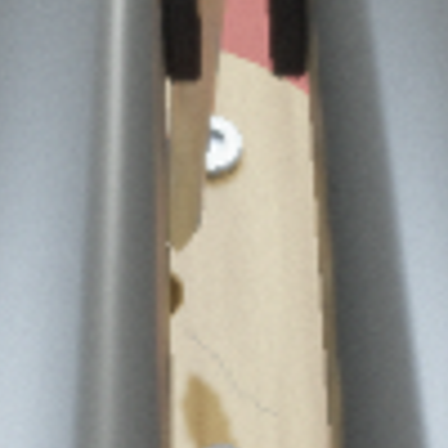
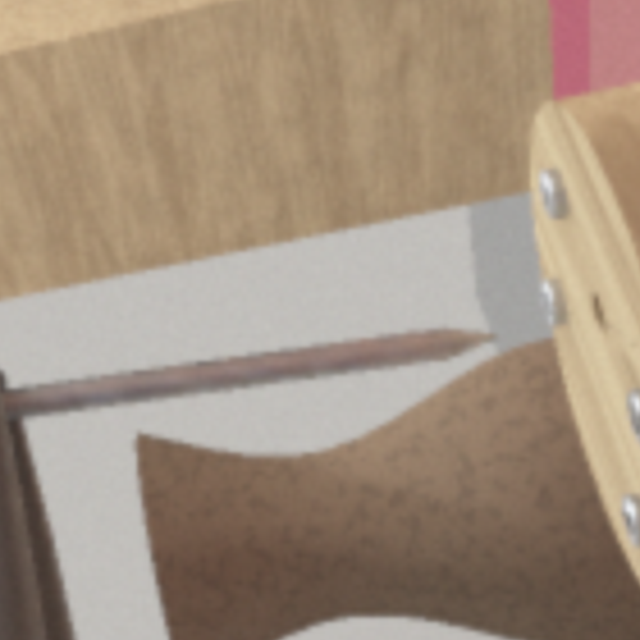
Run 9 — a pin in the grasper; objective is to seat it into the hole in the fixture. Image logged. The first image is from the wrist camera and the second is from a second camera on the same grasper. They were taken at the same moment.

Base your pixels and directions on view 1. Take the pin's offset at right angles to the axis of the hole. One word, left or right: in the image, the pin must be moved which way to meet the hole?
left
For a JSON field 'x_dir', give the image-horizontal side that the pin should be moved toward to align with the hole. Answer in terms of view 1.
left
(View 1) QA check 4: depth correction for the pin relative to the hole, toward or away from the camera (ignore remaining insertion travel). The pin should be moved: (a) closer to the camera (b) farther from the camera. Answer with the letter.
b
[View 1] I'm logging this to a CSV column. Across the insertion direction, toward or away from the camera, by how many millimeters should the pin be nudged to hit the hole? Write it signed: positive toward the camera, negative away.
-2
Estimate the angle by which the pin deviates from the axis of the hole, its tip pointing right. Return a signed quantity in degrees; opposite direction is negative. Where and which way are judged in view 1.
-4.9
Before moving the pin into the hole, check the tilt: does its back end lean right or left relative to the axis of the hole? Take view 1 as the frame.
right
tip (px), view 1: (177, 250)
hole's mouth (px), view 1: (154, 293)
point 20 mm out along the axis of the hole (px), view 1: (140, 142)
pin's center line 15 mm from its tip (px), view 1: (189, 132)
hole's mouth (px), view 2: (598, 315)
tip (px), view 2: (496, 336)
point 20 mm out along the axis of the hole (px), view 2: (356, 361)
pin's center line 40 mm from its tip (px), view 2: (22, 403)
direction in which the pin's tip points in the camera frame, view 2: [0.98, -0.15, -0.13]
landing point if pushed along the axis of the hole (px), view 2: (604, 316)
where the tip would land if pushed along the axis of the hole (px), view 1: (181, 313)
